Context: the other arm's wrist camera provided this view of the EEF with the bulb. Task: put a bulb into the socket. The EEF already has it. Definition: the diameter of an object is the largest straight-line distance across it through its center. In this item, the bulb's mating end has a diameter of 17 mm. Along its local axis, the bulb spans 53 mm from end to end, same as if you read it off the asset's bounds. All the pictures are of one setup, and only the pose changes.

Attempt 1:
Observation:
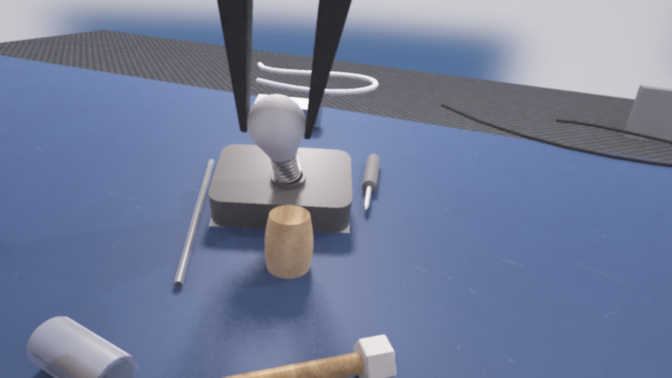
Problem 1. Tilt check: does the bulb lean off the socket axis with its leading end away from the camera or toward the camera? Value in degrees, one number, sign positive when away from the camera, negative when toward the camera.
0.0
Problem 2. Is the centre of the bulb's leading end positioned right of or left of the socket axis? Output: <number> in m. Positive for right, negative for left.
0.000
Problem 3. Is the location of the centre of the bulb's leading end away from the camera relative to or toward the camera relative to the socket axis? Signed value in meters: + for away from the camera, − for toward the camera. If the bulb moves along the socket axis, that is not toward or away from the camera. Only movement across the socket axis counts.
-0.002
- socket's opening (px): (288, 174)
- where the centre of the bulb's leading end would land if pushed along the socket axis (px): (287, 176)

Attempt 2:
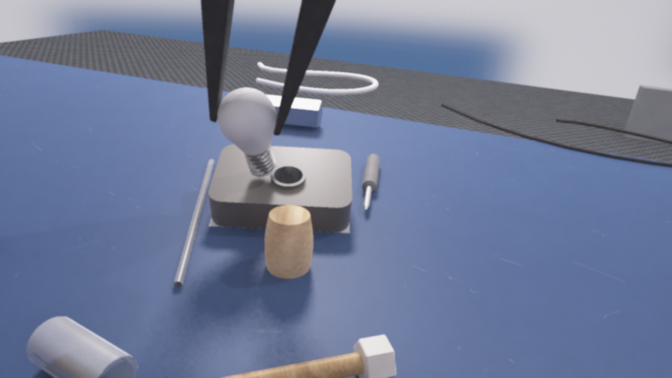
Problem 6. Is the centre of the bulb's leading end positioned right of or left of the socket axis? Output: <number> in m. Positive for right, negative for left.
-0.015
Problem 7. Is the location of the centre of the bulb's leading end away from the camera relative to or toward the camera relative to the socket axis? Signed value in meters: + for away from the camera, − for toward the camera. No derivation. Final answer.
0.003
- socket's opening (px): (288, 174)
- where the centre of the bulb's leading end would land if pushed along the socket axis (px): (263, 172)

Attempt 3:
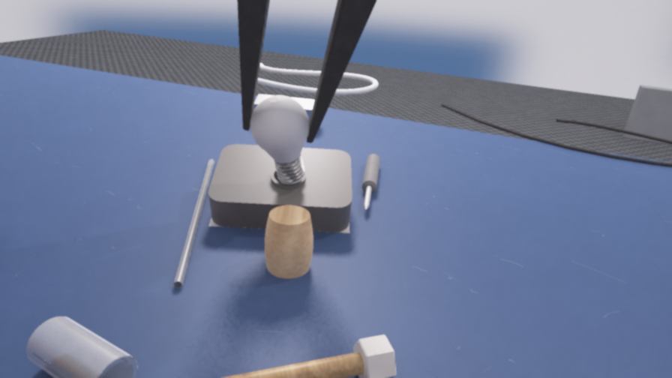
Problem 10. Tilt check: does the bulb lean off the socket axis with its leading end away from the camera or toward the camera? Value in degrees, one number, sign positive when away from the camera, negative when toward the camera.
0.0
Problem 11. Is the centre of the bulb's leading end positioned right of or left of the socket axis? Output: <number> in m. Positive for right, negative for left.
0.002
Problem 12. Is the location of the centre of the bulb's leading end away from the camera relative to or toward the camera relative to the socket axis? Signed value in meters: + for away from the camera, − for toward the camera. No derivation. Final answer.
-0.004
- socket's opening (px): (288, 174)
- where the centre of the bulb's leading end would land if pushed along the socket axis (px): (291, 178)

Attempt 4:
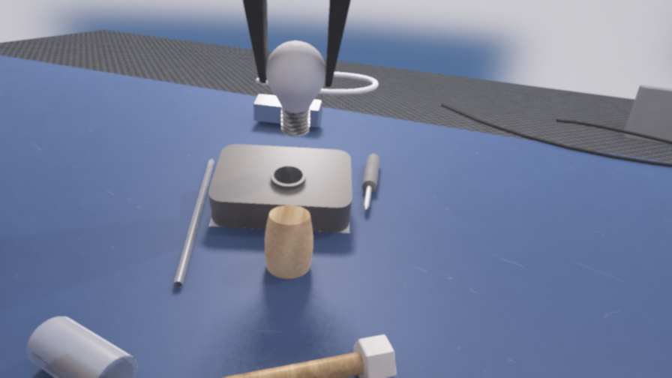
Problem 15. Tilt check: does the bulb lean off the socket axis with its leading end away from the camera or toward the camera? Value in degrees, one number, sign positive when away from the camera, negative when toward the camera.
-0.4
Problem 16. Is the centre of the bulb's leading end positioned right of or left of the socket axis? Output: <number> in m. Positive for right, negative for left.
0.004
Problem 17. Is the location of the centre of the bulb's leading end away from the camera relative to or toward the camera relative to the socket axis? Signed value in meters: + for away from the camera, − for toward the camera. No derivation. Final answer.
0.009
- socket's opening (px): (288, 174)
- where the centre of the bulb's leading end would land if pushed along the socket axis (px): (294, 166)
